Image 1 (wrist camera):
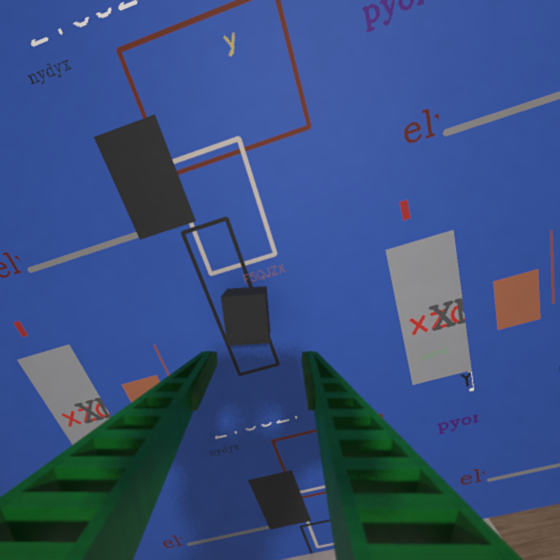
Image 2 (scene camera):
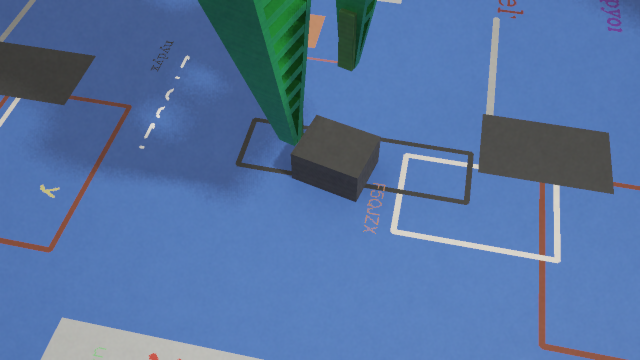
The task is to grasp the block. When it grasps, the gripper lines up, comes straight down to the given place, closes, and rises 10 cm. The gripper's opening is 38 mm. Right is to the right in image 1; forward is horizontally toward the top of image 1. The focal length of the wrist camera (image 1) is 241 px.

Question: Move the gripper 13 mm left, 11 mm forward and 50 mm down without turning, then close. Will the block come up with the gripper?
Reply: Yes

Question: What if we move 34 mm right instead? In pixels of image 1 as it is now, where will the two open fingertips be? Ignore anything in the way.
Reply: (293, 357) and (378, 357)

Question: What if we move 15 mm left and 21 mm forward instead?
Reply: (179, 315) and (267, 315)

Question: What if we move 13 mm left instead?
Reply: (187, 357) and (271, 357)

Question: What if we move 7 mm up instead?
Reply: (213, 366) and (302, 366)
